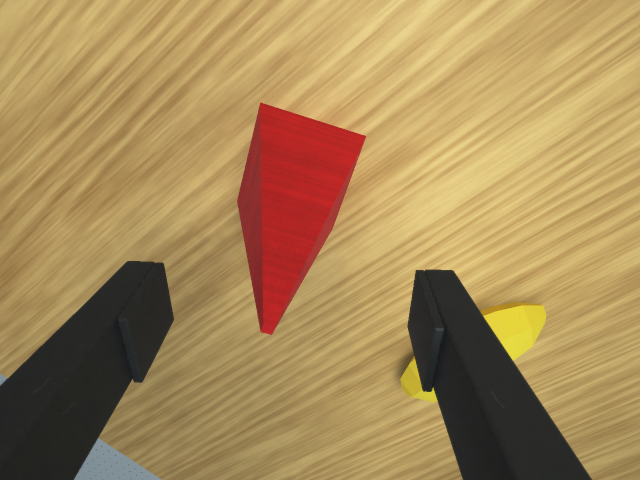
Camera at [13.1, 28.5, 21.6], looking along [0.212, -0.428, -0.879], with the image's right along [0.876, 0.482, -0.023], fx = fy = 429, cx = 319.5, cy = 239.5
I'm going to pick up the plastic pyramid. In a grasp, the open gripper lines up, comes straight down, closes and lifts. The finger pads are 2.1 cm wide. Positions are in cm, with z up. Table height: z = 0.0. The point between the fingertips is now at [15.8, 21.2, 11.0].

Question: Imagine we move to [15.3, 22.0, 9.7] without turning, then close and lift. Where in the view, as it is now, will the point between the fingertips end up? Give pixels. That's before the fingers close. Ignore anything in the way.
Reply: [289, 247]

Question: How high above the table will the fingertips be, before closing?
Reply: 9.7 cm

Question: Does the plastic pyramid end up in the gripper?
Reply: Yes.

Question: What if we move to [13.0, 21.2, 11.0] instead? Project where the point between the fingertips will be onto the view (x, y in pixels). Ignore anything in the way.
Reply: [204, 256]

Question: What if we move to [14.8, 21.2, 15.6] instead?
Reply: [230, 410]

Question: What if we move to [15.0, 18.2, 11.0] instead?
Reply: [226, 352]

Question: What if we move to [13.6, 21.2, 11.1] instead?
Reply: [224, 267]

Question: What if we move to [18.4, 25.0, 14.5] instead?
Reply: [474, 317]

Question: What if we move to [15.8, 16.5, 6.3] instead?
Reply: [251, 307]

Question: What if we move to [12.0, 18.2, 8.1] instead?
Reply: [171, 266]
